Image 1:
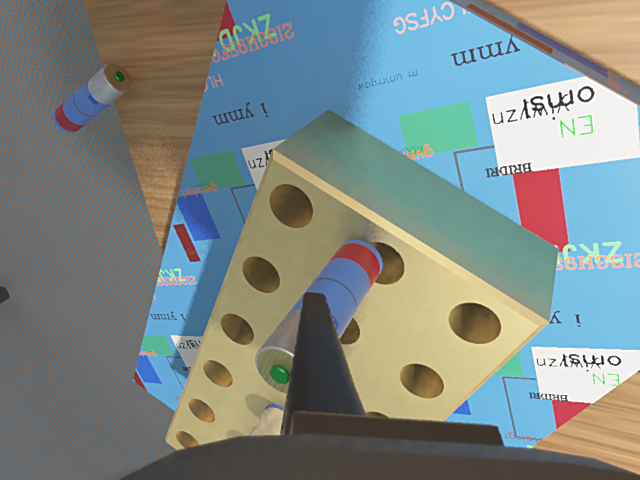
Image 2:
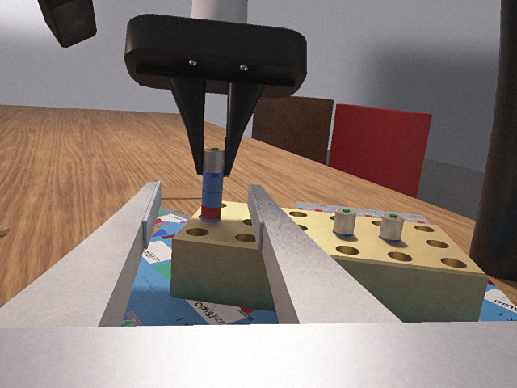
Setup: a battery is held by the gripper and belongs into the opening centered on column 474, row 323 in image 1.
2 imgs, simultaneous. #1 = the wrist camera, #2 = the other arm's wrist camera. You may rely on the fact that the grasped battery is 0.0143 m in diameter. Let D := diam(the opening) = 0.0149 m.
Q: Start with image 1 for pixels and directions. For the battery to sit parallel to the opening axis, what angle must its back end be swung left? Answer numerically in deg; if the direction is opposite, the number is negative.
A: 0

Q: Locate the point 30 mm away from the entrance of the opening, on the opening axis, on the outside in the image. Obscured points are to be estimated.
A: (451,398)

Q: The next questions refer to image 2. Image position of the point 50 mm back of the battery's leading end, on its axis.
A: (214,149)

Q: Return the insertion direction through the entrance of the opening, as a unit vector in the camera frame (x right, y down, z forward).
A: [-0.08, 0.96, 0.26]

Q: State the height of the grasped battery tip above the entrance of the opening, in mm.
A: 0 mm

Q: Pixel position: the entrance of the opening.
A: (217,205)

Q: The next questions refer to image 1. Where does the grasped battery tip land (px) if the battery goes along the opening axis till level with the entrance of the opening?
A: (360,259)

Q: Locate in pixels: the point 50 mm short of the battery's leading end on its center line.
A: (281,372)

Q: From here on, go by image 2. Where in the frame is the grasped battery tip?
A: (210,219)

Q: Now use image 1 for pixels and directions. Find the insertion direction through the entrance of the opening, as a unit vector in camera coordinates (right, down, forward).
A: [0.42, -0.48, 0.77]

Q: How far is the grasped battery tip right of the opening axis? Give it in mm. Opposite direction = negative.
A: -38

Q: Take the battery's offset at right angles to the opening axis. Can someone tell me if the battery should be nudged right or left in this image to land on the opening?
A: It should be nudged right.

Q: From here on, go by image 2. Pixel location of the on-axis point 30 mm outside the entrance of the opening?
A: (220,168)

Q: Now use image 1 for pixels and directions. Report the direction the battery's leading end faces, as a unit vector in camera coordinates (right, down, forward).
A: [0.42, -0.48, 0.77]

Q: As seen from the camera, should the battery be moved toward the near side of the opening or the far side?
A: far

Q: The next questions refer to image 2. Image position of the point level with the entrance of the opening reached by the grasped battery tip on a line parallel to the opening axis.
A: (210,219)

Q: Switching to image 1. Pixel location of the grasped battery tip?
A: (360,259)

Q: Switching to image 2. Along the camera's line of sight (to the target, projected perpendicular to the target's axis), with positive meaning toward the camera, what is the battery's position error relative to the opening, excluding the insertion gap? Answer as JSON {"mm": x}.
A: {"mm": 38}

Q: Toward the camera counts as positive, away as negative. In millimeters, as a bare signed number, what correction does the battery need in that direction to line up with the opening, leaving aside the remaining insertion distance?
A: -38
